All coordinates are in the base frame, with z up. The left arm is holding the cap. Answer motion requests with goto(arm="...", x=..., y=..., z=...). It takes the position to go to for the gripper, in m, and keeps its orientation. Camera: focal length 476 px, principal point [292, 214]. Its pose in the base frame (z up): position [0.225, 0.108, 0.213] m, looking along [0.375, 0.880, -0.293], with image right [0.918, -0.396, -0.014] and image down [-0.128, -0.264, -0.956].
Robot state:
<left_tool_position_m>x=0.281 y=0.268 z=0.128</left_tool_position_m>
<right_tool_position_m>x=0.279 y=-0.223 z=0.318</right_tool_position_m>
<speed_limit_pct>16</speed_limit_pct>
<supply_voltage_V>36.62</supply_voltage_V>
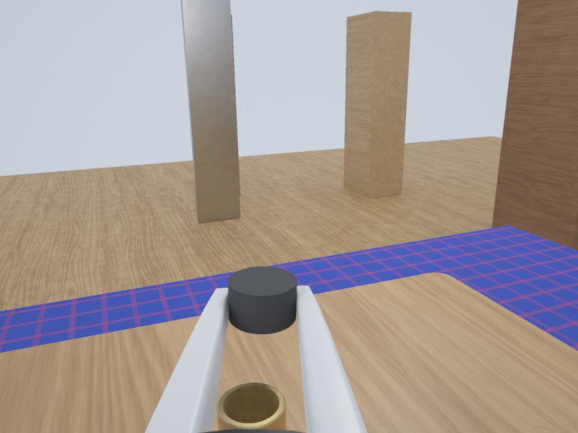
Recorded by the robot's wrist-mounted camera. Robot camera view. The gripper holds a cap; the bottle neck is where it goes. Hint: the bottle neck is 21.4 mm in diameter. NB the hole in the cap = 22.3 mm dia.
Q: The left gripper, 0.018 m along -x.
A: goto(arm="left", x=0.263, y=0.268, z=0.128)
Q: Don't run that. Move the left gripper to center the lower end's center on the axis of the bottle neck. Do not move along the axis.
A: goto(arm="left", x=0.265, y=0.235, z=0.128)
